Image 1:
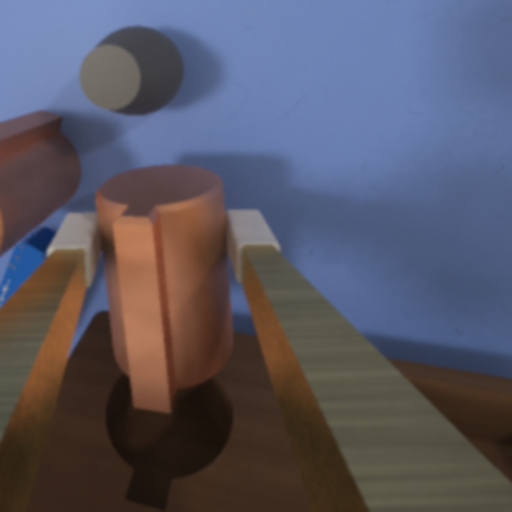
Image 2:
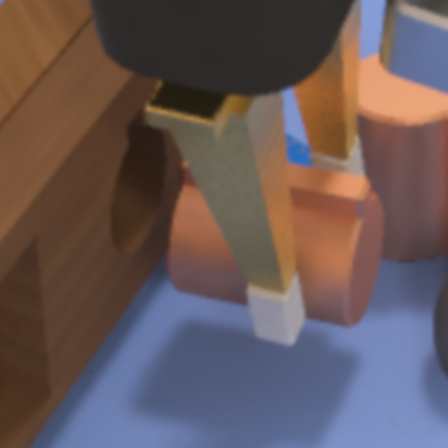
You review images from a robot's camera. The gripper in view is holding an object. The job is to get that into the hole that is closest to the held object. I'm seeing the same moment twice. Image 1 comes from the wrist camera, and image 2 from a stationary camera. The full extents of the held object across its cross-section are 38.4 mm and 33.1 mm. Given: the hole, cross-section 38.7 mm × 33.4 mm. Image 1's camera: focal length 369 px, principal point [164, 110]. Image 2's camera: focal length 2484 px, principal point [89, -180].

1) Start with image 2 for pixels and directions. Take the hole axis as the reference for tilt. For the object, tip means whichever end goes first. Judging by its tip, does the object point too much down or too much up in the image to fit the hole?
down
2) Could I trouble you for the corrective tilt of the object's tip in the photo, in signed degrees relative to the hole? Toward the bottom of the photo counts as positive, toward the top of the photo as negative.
-3°
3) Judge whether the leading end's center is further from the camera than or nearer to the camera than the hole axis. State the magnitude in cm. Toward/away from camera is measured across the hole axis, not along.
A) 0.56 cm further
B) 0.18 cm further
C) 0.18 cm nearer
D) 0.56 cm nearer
A
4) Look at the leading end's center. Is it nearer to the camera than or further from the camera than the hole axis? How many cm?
Further, 0.56 cm
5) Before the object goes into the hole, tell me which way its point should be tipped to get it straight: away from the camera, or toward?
Away
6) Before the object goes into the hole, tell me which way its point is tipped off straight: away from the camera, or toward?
Toward
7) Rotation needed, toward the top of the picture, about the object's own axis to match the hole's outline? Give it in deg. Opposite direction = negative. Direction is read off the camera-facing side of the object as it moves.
0
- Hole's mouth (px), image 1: [169, 406]
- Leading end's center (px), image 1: [173, 340]
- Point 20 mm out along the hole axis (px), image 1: [168, 339]
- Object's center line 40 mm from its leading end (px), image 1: [160, 205]
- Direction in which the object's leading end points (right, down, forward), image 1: [0.09, 0.99, 0.15]
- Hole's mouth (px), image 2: [139, 188]
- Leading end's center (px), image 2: [187, 225]
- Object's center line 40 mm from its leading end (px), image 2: [341, 256]
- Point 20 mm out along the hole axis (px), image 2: [212, 206]
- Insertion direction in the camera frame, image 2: [-0.90, -0.16, 0.41]
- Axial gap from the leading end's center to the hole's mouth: 1.26 cm
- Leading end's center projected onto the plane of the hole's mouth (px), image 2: [141, 213]
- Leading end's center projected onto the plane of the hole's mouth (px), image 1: [174, 379]
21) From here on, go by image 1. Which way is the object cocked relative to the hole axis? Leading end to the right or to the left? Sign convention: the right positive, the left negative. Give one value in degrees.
4
